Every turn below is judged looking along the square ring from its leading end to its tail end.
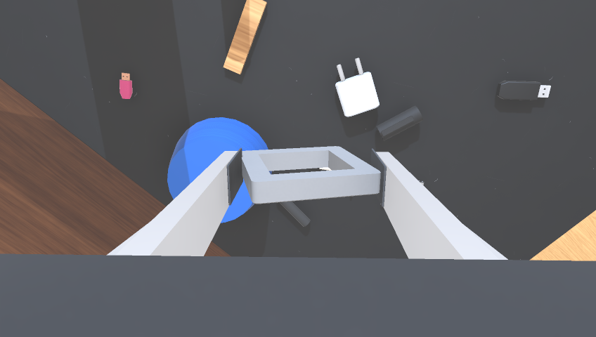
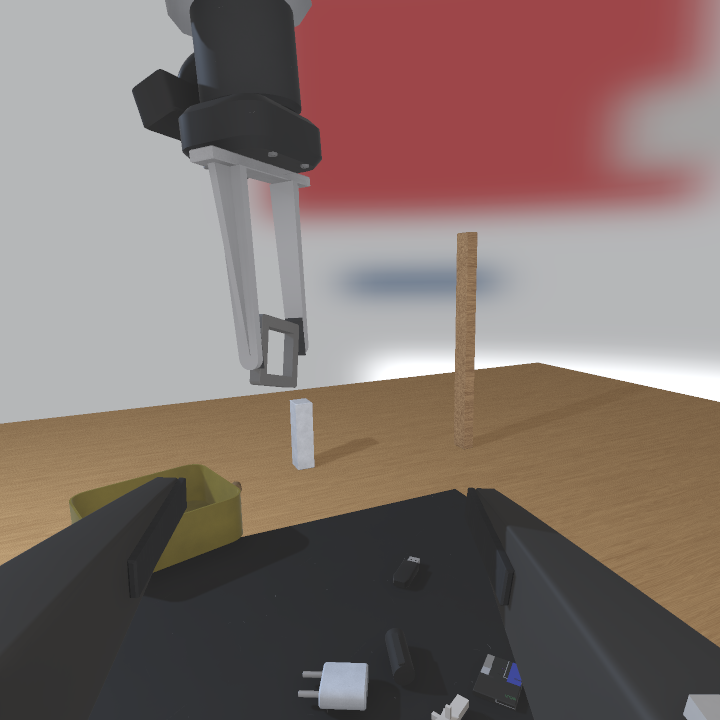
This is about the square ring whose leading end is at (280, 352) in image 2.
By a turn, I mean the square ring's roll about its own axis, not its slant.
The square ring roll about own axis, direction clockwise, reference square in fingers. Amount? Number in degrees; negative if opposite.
15
